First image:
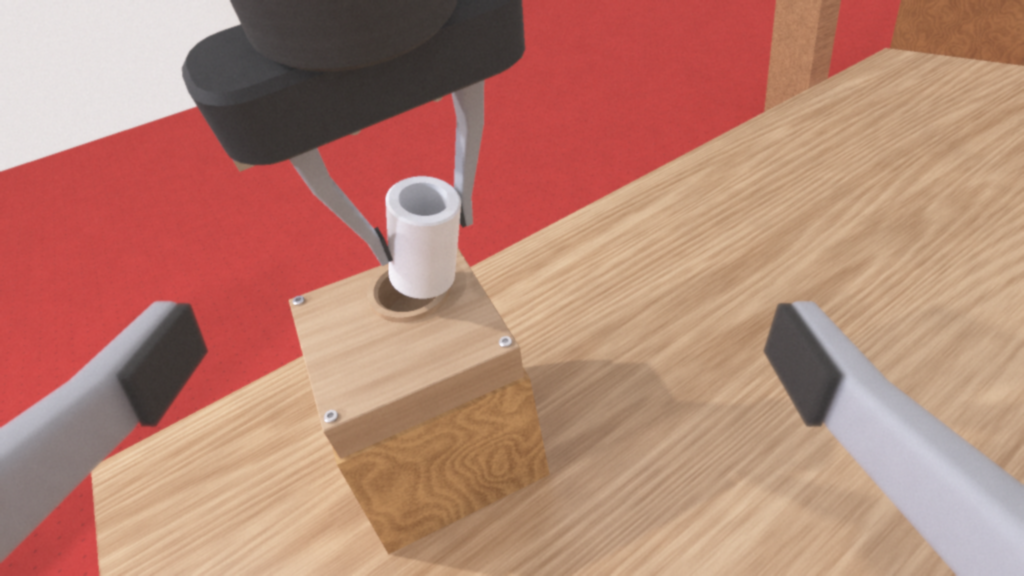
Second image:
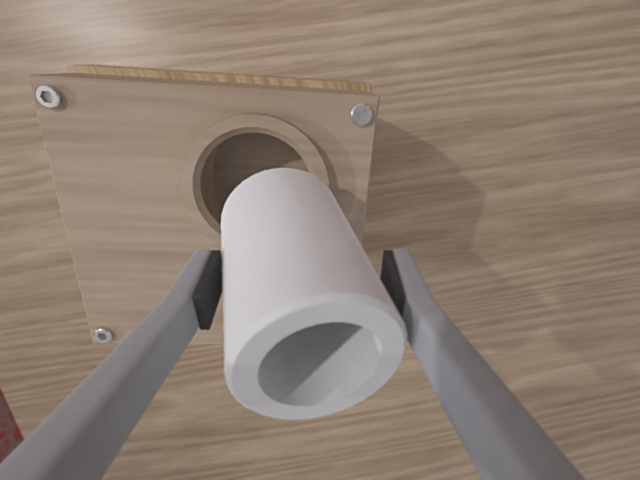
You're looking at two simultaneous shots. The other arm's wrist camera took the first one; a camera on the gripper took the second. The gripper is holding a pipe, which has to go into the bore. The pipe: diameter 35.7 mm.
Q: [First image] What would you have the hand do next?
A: Swing the pipe's tail end 11 degrees to the left and 7 degrees away from the viewer, pivoting on its tip. Shift the pipe 9 mm to the left and 5 mm away from the viewer. Then slide it straight in.
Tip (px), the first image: (422, 273)
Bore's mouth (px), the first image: (408, 285)
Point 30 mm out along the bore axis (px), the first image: (395, 246)
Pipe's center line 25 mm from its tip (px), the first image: (423, 241)
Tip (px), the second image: (281, 222)
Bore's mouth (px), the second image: (256, 191)
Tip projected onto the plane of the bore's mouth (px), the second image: (282, 210)
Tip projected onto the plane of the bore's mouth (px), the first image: (426, 287)

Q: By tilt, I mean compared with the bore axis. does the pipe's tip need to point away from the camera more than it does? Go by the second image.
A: yes

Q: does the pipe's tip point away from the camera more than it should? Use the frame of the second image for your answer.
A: no
